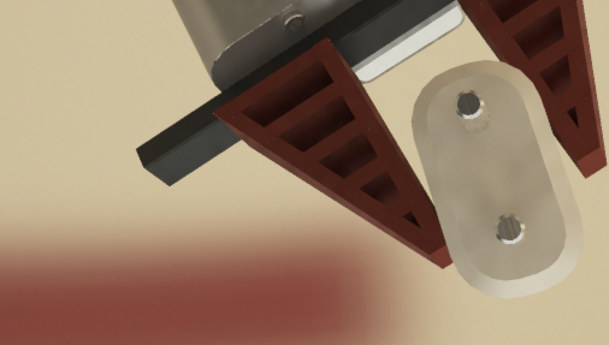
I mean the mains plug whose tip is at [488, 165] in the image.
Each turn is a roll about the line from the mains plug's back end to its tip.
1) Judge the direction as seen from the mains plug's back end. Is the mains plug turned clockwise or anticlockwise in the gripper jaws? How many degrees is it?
Anticlockwise, 15°
